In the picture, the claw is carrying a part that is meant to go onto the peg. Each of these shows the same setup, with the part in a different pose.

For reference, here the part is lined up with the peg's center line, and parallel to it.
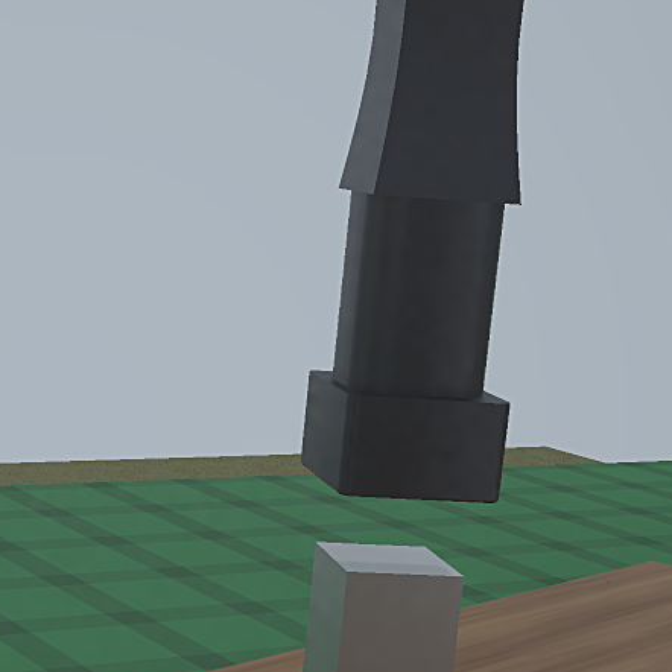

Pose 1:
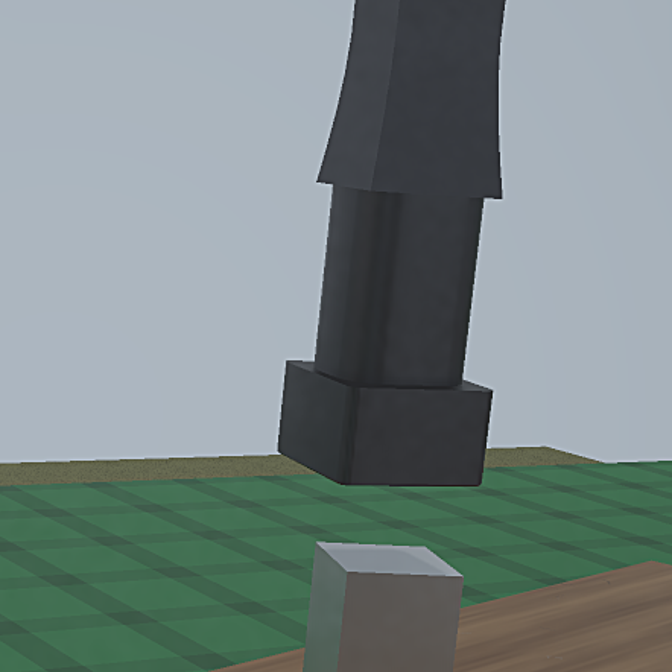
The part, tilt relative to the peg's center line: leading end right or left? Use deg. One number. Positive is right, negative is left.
0
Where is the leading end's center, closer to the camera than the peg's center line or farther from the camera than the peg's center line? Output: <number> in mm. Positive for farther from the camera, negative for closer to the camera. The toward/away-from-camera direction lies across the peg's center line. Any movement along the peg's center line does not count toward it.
6
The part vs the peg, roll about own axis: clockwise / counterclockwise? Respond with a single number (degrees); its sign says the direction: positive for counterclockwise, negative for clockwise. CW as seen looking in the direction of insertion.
10
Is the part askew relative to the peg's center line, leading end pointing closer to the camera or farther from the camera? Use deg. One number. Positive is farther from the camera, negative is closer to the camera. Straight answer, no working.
1
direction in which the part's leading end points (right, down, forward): [-0.08, 0.98, 0.18]

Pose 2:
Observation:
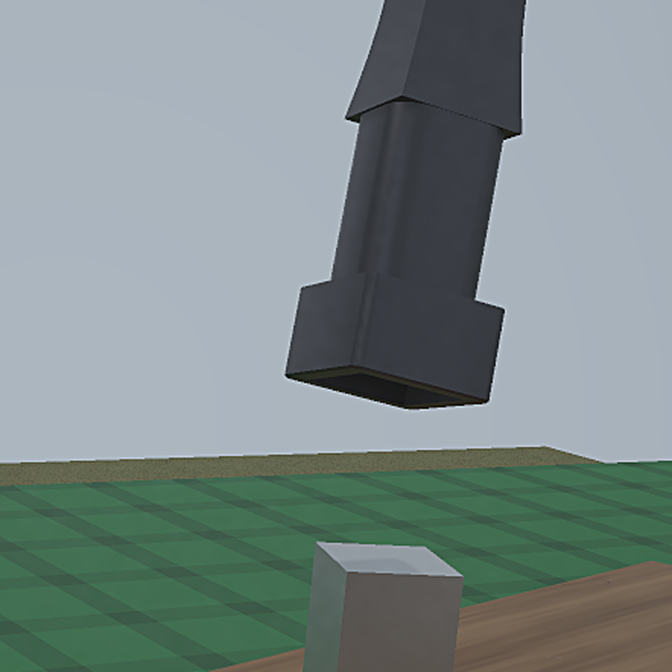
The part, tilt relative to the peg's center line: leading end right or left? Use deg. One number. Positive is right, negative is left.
-4
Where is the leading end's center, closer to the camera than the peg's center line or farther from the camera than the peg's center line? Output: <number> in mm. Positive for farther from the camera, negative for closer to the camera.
9
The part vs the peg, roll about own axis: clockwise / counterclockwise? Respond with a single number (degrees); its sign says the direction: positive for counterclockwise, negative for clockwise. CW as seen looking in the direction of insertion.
11
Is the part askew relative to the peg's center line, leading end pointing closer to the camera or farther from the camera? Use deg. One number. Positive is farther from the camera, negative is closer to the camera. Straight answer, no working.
-17
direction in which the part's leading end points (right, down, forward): [-0.20, 0.97, -0.11]

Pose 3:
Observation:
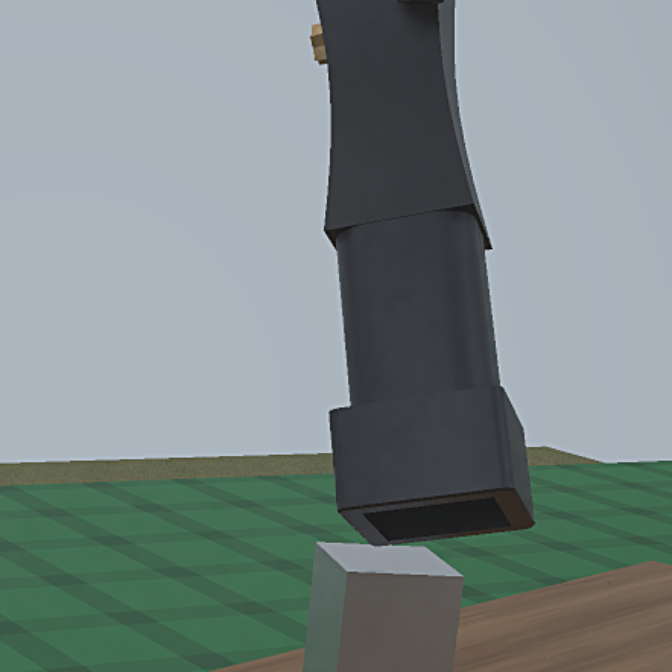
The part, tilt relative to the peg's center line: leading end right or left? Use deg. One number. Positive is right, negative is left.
11
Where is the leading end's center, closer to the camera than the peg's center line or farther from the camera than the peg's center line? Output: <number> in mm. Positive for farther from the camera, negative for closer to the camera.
-13
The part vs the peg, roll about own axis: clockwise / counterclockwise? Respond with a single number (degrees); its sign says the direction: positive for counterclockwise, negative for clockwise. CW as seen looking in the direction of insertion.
-29
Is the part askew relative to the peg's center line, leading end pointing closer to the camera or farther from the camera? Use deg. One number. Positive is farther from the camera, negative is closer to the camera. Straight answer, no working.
-26
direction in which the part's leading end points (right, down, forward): [0.03, 0.95, -0.31]

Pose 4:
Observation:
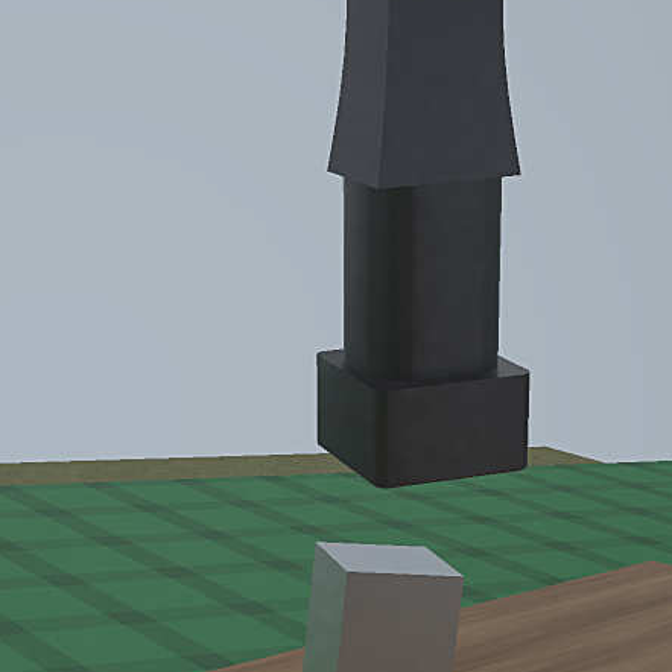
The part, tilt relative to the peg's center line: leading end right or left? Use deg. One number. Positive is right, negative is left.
5
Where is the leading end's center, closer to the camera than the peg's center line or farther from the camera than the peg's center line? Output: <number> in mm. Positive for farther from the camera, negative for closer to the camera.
2
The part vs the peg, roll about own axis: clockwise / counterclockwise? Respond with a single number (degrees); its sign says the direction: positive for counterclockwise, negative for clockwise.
8
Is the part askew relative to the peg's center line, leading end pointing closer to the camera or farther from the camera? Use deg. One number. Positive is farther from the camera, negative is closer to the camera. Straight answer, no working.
9
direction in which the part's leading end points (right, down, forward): [0.05, 0.96, 0.29]

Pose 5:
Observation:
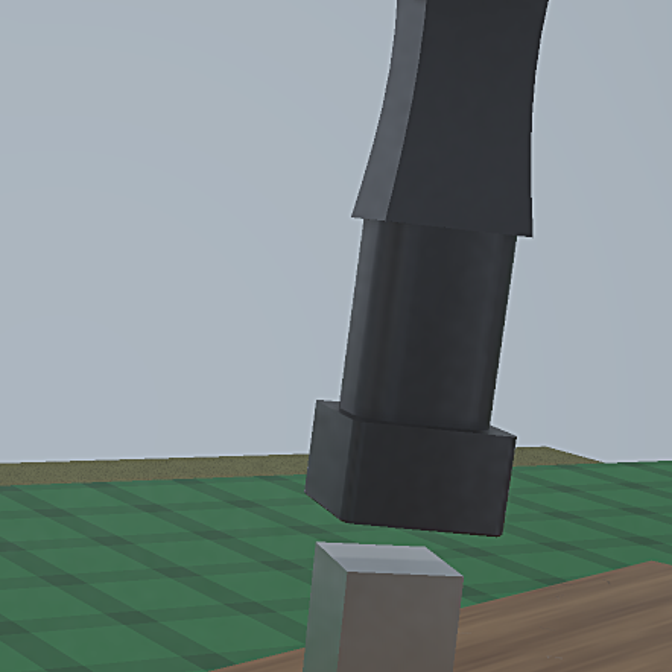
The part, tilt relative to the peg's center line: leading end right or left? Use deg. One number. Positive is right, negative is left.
-2
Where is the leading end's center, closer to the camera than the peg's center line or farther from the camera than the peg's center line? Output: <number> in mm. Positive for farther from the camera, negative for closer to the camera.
-2
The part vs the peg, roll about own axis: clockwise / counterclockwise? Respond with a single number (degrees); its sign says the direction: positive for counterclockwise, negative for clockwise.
-1
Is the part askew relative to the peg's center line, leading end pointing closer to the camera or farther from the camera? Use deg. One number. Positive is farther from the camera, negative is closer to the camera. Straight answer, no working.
-3
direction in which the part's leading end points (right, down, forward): [-0.11, 0.99, 0.13]

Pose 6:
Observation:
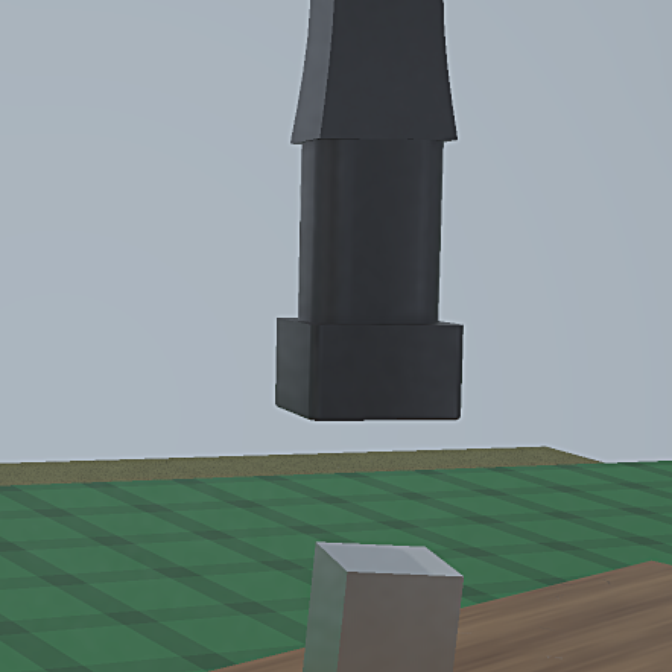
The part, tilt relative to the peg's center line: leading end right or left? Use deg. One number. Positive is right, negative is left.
4
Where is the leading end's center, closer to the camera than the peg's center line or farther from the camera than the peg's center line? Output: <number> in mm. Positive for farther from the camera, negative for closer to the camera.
15
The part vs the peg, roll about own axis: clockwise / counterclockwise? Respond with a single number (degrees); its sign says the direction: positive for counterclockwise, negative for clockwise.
0
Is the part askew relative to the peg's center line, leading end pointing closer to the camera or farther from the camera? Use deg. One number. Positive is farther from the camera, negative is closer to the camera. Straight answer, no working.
-3
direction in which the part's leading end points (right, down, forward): [-0.01, 0.99, 0.10]

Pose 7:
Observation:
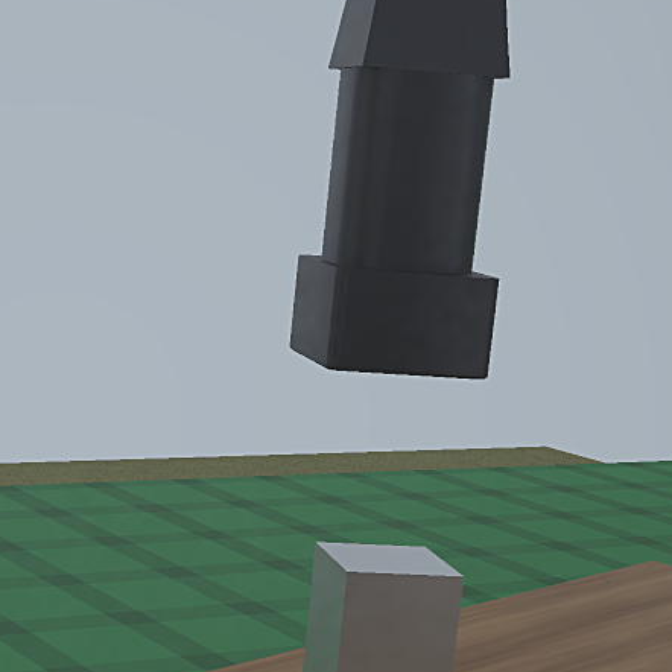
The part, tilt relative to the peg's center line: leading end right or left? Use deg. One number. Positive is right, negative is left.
0
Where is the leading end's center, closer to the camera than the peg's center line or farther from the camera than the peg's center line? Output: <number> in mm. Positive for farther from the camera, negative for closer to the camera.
1
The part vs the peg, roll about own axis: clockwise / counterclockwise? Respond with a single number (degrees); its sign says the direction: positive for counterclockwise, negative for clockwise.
0
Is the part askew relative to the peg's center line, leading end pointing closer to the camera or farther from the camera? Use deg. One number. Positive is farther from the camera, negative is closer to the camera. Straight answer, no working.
0
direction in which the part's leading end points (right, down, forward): [-0.08, 0.98, 0.16]
